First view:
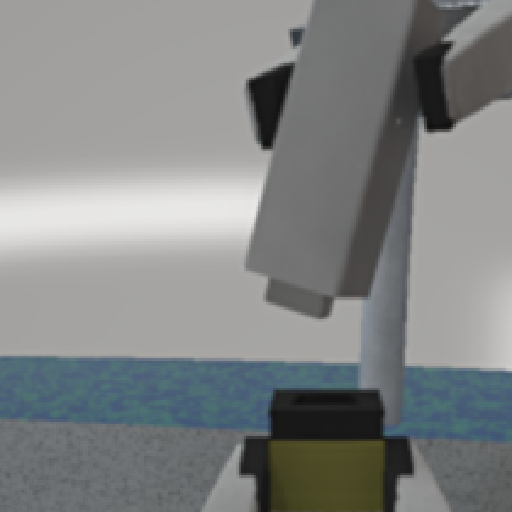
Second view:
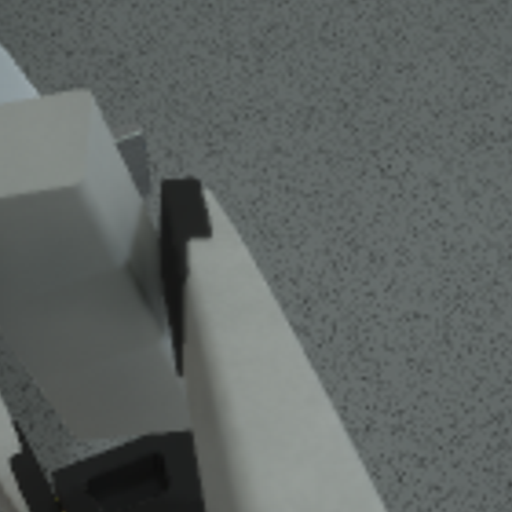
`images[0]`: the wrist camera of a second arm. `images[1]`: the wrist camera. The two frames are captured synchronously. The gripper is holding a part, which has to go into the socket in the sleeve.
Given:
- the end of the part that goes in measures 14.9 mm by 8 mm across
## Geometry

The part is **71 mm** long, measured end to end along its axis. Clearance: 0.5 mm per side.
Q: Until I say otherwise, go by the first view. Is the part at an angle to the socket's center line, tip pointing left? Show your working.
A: Tip at (299, 310)
50 mm back along its center line: (358, 86)
If it were straight, that would be at (298, 79)
The difference has a component of 59.7 px right
At about 4.76 px/mm, that's 59.7 / 4.76 = 12.5 mm
Its tail end leans asin(12.5 / 50) = 14° that way, so its tip points left
So: Yes
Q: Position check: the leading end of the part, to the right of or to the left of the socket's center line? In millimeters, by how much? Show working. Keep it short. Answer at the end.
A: Tip at (299, 310), socket at (326, 398)
Gap along the axis ≈ 19.9 mm
Pushed straight in, it lands at (300, 398)
Its miss has a component of 26.6 px left
Scale that way ≈ 4.5 px/mm
Offset = 26.6 / 4.5 = 5.9 mm
So: Left, 5.9 mm
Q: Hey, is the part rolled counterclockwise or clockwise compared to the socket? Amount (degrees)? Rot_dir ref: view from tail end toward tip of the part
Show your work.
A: Across its tip, its midline runs from (272, 301) to (326, 319)
Matched to the socket, that would run from (268, 302) to (330, 318)
So it's rolled about 28° clockwise
So: Clockwise, 28°
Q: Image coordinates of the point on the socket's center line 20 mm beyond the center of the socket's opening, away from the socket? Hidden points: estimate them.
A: (326, 309)
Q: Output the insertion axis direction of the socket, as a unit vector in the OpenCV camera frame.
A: [0.00, 0.95, 0.30]
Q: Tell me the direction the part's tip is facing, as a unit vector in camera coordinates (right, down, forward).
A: [-0.25, 0.92, 0.29]
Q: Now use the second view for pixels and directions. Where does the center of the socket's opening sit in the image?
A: (129, 483)
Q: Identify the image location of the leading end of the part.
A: (152, 408)
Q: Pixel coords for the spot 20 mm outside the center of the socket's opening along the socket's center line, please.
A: (121, 421)
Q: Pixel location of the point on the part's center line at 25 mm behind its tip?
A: (108, 333)
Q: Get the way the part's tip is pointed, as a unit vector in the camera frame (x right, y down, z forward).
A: [0.32, 0.62, 0.72]
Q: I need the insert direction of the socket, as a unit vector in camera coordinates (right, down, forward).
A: [0.09, 0.73, 0.68]
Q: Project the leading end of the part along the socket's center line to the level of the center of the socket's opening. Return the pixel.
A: (157, 471)
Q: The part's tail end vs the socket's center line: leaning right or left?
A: Left
